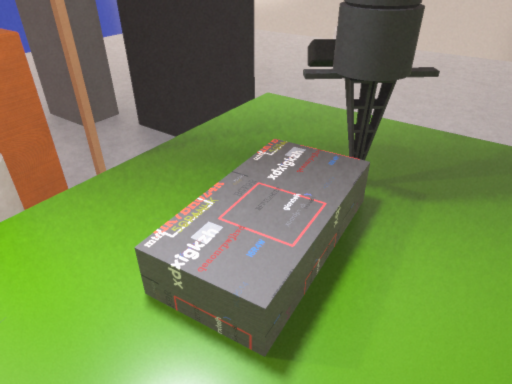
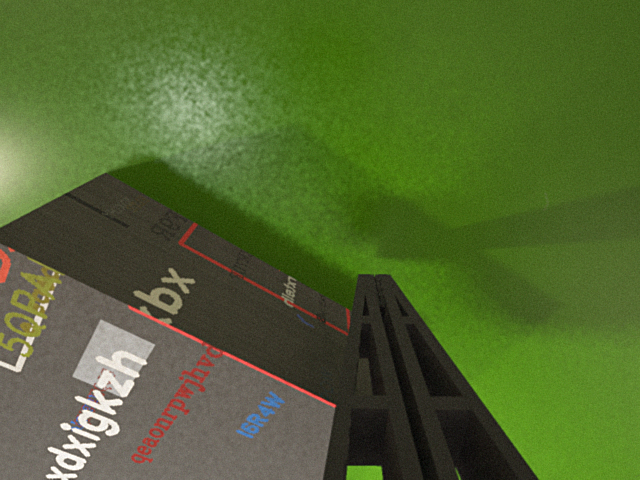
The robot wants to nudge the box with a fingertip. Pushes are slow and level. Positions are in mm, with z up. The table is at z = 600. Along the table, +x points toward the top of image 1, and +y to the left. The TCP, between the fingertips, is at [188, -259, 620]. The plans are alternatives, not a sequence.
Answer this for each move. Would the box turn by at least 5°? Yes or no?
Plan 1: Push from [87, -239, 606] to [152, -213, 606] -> Yes
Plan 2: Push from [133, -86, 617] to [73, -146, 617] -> Yes
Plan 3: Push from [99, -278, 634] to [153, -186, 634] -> Yes
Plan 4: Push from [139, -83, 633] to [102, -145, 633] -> No
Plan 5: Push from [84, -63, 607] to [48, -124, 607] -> Yes
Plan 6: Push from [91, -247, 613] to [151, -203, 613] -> Yes
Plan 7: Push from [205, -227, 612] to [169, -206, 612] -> No
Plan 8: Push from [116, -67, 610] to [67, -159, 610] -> Yes
